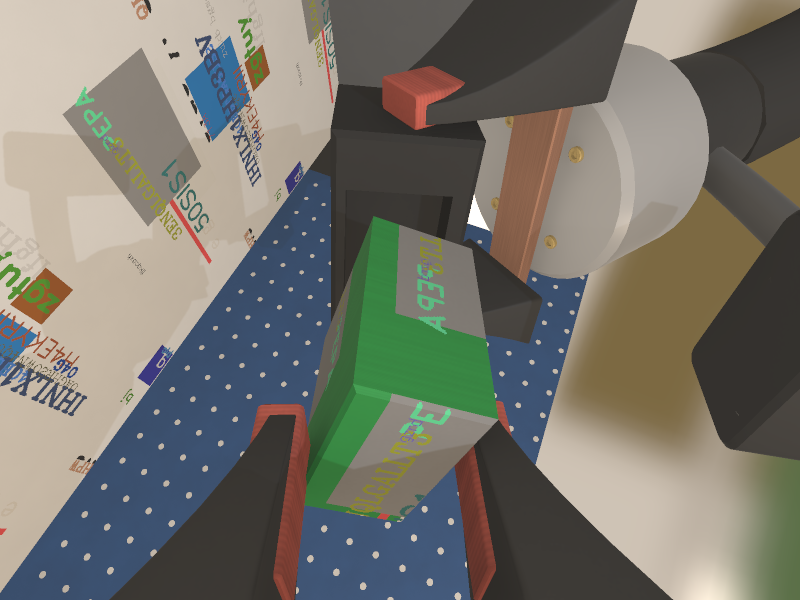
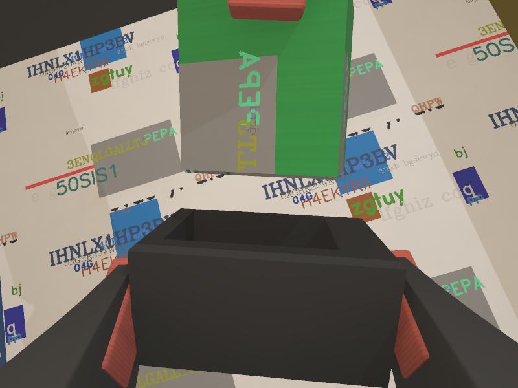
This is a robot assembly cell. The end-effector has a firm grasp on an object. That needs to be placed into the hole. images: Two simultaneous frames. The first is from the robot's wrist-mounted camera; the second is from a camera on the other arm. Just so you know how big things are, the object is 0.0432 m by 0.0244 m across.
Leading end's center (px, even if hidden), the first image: [391, 295]
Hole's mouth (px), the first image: [392, 265]
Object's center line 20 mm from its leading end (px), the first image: [388, 354]
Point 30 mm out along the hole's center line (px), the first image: [396, 340]
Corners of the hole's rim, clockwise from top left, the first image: [345, 189], [453, 196], [428, 324], [342, 320]
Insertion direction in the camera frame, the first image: [-0.05, -0.66, 0.75]
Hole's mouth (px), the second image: [254, 227]
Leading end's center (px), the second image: [266, 172]
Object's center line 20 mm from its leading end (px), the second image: [268, 103]
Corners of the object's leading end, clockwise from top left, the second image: [185, 172], [221, 168], [341, 173], [334, 179]
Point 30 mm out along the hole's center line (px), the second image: [257, 128]
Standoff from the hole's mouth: 1.7 cm
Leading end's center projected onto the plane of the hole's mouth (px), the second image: [264, 226]
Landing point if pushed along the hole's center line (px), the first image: [389, 256]
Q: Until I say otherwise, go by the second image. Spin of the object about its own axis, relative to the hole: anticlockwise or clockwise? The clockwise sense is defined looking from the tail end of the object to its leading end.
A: Clockwise
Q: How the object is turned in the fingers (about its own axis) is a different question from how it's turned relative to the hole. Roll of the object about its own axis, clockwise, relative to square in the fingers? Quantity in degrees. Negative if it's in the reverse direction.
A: 19
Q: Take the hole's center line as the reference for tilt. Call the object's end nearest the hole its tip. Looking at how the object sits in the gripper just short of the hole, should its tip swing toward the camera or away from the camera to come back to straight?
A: Its tip should swing 4° away from the camera.
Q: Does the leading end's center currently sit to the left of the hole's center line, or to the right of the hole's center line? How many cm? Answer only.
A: 0.3 cm right
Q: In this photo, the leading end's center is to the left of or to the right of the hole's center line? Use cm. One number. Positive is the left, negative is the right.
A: -0.3
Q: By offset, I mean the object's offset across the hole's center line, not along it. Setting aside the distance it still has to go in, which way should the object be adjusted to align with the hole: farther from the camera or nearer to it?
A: Nearer
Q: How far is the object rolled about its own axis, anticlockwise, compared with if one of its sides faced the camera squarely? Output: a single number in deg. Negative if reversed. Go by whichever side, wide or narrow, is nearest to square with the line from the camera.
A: -18
